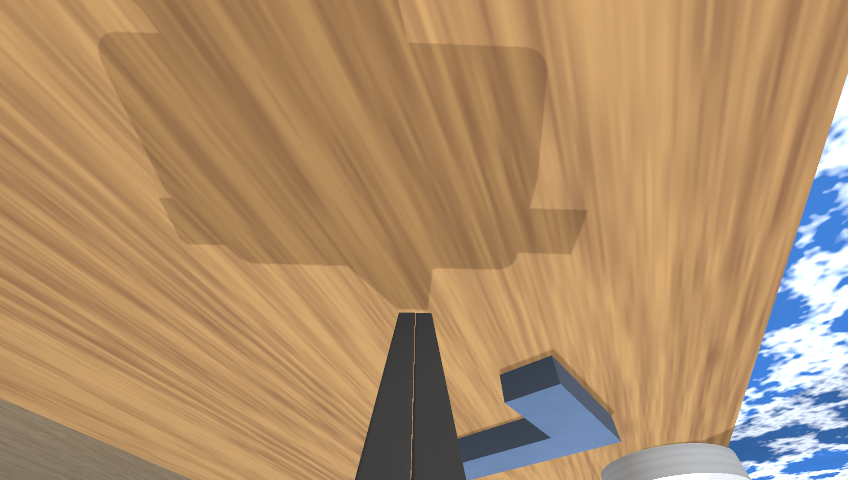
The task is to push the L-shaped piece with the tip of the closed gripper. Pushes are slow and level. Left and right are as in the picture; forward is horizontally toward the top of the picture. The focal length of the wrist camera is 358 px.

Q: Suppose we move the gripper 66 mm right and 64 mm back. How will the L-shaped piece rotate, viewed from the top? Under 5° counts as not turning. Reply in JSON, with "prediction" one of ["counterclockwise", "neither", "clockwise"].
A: {"prediction": "clockwise"}

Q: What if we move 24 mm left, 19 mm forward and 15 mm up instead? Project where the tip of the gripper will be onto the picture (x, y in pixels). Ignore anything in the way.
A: (340, 323)

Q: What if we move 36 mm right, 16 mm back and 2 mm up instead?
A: (501, 348)

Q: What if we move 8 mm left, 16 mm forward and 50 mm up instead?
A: (378, 441)

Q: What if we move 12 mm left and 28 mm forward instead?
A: (379, 270)
